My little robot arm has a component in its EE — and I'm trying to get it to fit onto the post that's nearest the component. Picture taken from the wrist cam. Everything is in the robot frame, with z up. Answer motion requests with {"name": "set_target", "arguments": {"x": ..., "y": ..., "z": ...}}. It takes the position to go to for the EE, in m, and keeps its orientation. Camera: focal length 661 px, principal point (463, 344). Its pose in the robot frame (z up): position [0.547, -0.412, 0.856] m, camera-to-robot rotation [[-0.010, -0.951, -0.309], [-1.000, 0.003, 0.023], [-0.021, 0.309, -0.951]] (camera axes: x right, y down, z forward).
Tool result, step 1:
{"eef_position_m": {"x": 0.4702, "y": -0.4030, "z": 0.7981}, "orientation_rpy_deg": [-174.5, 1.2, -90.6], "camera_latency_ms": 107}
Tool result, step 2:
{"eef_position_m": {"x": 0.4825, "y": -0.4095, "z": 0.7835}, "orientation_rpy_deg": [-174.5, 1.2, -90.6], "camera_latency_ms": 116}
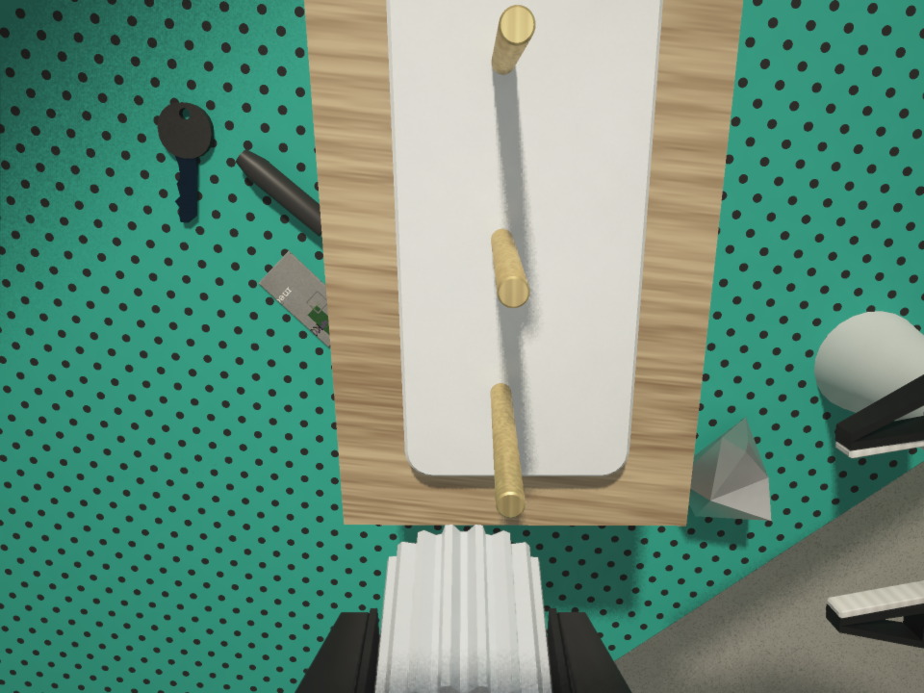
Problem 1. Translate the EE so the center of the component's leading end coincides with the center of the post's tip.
{"name": "set_target", "arguments": {"x": 0.4815, "y": -0.4174, "z": 0.7639}}
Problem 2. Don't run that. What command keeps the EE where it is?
{"name": "set_target", "arguments": {"x": 0.4825, "y": -0.4095, "z": 0.7835}}
